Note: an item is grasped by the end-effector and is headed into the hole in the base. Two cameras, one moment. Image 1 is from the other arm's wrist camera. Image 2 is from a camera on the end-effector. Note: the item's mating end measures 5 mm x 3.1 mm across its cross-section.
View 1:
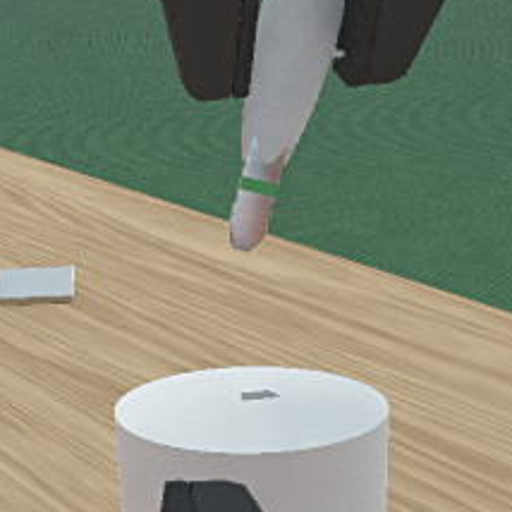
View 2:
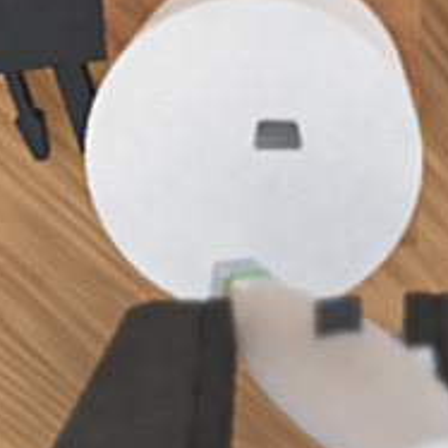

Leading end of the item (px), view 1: (239, 250)
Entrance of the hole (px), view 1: (258, 395)
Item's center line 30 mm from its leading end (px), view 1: (300, 18)
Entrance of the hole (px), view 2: (277, 134)
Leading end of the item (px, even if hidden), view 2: (228, 269)
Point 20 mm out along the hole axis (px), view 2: (269, 195)
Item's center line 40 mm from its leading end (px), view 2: (391, 422)
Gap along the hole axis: 22 mm
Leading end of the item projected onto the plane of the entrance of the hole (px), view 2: (244, 189)
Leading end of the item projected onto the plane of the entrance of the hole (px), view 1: (243, 411)

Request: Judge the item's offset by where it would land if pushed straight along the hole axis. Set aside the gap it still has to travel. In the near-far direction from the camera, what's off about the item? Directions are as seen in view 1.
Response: It's too near the camera.

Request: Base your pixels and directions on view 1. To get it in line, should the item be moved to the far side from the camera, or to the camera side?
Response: To the far side from the camera, 7 mm.

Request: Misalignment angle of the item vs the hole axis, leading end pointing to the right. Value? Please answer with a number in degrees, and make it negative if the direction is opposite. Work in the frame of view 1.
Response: -15.9

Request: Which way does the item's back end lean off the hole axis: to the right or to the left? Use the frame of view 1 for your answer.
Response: Right

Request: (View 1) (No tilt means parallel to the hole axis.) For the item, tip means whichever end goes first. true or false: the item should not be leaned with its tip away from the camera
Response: false

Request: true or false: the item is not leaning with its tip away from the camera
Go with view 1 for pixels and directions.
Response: true

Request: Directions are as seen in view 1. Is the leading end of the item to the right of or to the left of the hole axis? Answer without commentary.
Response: Left

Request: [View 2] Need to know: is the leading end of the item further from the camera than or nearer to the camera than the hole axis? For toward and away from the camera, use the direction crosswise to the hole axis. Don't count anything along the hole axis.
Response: Further

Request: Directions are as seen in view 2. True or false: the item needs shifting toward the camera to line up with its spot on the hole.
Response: True

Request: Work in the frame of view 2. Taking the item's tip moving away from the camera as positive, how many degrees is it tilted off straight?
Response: 12.6°

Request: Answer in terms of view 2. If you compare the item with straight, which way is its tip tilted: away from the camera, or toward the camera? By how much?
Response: Away from the camera, 12.6 degrees
